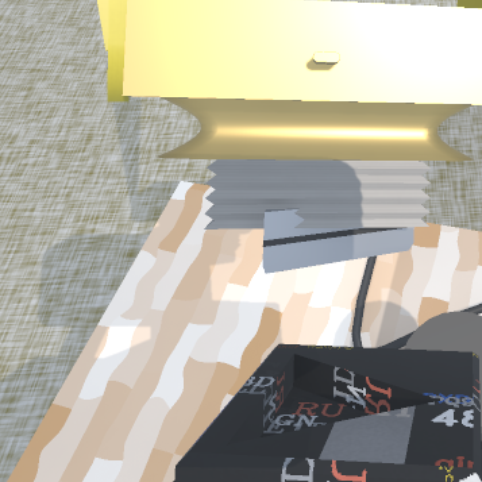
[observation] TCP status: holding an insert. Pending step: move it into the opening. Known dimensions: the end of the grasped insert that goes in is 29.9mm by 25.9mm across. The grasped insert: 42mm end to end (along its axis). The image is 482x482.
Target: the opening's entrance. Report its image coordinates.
[323, 394]
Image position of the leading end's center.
[318, 252]
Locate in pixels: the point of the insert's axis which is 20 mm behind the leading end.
[322, 140]
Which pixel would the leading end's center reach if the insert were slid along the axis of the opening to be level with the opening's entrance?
[314, 396]
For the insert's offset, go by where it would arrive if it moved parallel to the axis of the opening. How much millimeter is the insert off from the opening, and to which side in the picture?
2 mm to the left
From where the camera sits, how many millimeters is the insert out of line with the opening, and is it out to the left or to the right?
2 mm, to the left
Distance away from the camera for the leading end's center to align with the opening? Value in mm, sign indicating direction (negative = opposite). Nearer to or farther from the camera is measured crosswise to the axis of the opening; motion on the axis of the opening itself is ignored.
1
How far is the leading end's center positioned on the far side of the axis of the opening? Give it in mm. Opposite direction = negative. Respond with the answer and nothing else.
-1
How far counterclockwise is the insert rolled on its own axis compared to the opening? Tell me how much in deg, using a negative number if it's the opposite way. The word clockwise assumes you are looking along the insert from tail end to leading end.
14
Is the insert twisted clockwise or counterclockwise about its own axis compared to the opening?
Counterclockwise
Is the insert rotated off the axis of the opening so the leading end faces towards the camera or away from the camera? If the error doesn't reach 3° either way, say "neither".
neither
